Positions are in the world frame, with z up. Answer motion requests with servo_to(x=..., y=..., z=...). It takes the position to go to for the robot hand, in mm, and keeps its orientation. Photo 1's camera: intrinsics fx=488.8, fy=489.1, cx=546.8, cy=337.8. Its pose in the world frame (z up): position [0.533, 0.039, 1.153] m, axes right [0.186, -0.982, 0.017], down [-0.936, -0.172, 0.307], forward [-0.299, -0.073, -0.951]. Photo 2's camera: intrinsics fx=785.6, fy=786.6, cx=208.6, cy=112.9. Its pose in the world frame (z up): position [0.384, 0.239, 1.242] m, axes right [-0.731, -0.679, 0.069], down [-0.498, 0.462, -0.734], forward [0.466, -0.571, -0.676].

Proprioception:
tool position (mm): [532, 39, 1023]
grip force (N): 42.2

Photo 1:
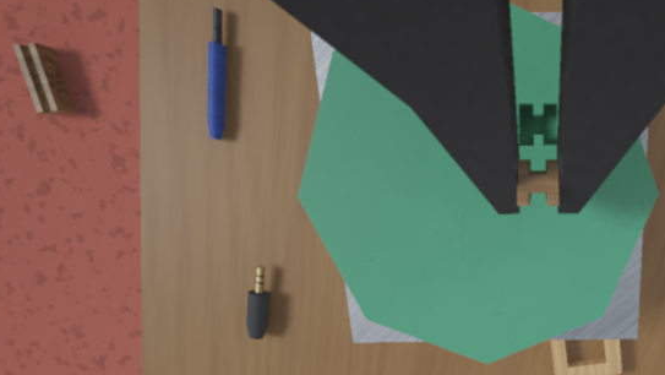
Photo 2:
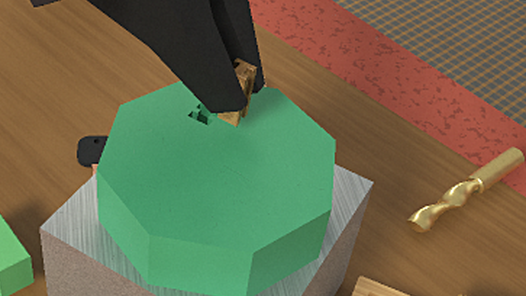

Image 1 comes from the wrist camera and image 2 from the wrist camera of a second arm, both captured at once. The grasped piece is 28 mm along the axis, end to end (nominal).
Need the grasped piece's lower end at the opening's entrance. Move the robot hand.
servo_to(x=546, y=42, z=1017)
